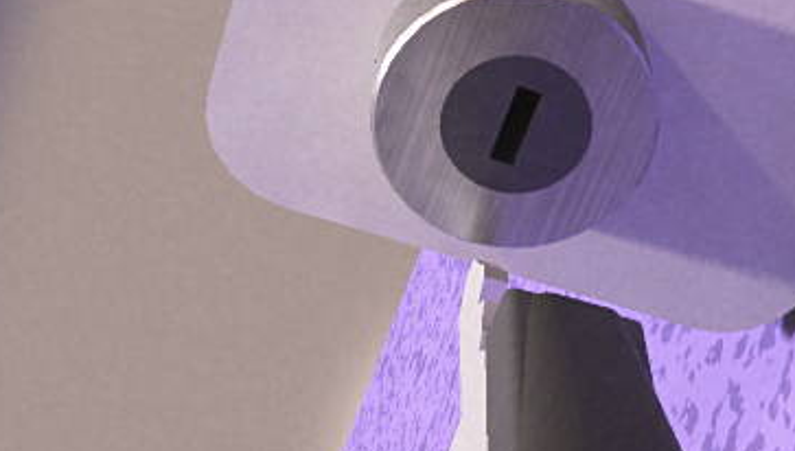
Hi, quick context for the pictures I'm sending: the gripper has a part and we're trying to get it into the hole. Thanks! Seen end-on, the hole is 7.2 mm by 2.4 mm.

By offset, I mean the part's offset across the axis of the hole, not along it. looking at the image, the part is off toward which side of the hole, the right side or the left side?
the left side
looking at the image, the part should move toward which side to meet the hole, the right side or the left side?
the right side
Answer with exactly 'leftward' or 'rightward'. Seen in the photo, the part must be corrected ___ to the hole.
rightward
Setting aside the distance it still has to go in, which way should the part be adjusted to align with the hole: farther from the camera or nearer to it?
Nearer
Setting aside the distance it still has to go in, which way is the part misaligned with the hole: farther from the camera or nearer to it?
Farther
